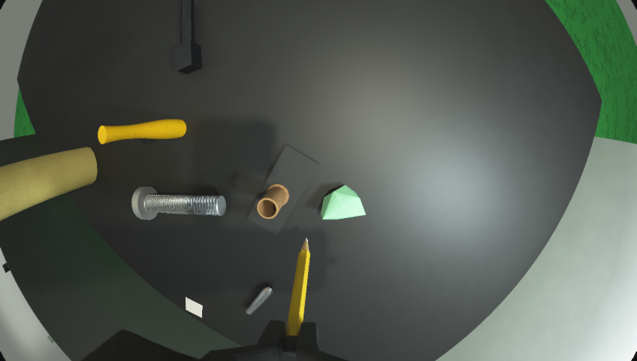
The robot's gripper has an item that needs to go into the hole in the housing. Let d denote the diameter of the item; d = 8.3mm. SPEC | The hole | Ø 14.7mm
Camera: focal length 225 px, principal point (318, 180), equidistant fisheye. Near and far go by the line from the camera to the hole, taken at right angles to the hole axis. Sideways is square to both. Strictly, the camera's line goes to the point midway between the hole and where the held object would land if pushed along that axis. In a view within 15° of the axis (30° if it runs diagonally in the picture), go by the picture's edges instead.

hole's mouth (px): (267, 208)
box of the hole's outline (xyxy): [258, 199, 276, 217]
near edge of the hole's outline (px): (270, 200)
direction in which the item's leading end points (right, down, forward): [0.04, -0.42, 0.90]
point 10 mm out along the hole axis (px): (263, 213)
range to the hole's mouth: 17.8 cm
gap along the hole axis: 2 mm
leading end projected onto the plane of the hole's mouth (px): (306, 236)
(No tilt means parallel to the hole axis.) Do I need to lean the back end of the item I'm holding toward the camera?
Yes.
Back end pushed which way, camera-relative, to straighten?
Toward the camera.
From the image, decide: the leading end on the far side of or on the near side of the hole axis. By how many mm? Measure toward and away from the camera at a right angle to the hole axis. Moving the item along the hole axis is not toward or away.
far side, 8 mm
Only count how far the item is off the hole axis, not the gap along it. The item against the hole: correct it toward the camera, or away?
toward the camera
